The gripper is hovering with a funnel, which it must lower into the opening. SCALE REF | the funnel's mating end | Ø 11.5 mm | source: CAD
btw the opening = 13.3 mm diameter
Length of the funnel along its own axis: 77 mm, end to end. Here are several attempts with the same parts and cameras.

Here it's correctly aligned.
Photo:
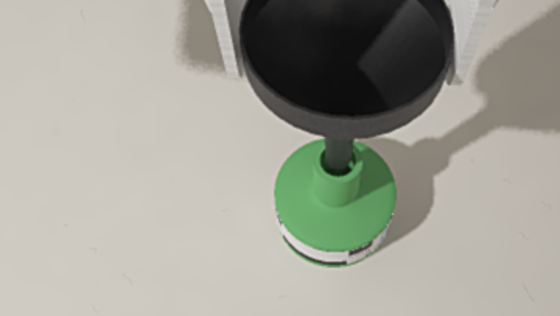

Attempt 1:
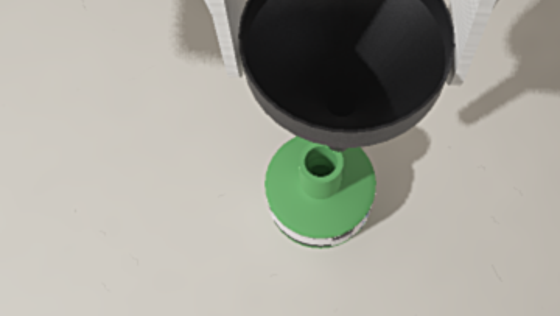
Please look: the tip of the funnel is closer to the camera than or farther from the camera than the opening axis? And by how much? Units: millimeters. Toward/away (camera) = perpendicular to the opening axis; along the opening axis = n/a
0 mm
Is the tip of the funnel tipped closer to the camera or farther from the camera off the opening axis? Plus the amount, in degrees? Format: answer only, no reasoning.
0.0 degrees
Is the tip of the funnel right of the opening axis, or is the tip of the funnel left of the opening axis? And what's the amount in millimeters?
6 mm right
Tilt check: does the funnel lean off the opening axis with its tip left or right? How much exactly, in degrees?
0.0 degrees

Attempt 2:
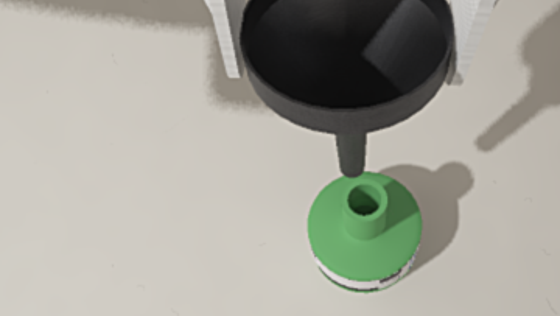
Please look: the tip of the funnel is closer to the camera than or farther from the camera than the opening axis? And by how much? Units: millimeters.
4 mm farther
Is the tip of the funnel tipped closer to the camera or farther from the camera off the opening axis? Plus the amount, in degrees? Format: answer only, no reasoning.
4.5 degrees closer
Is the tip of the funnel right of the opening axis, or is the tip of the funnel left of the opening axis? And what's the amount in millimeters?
4 mm left
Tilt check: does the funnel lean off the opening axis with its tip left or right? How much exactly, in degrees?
0.5 degrees left

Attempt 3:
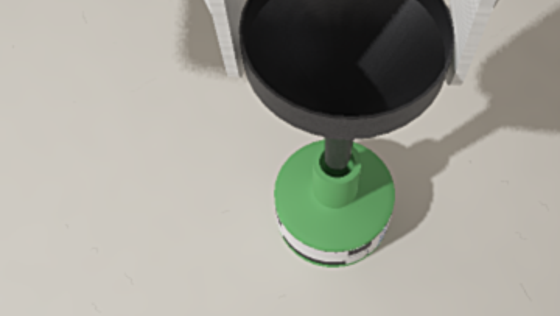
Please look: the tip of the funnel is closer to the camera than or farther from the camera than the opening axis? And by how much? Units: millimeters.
1 mm closer
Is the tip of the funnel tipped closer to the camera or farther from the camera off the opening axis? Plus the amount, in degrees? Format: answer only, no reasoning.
0.2 degrees farther
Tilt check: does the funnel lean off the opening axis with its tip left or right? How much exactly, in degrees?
0.2 degrees left

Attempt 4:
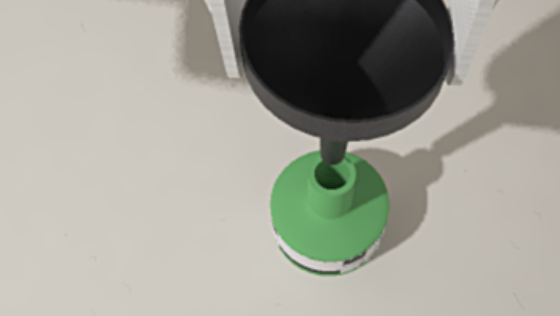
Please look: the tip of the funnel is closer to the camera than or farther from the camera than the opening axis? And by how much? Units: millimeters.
4 mm farther
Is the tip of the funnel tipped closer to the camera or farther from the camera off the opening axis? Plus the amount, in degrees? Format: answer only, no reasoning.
1.5 degrees farther
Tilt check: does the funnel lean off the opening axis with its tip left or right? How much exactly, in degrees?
1.5 degrees left
